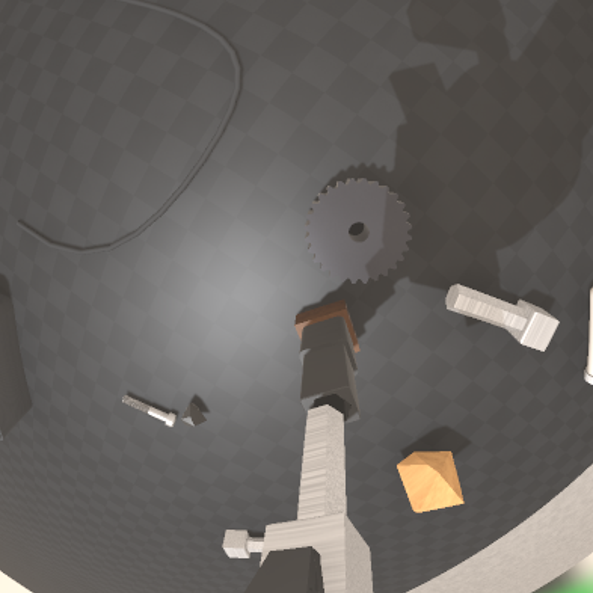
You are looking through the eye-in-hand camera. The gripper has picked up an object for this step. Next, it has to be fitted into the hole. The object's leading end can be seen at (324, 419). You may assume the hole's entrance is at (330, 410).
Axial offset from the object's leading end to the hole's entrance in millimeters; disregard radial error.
1 mm

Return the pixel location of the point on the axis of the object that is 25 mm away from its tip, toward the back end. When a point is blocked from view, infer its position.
(322, 471)

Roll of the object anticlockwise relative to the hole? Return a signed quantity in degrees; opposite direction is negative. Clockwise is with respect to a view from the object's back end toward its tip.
+3

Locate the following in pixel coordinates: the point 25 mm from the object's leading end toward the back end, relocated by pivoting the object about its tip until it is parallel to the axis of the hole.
(325, 470)

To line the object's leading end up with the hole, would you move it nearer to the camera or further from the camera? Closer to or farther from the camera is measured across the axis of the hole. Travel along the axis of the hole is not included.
nearer

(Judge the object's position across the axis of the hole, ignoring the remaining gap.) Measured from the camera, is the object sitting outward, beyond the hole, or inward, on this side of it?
Outward

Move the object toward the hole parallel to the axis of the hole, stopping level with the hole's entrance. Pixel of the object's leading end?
(324, 417)

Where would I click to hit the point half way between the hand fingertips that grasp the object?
(318, 574)
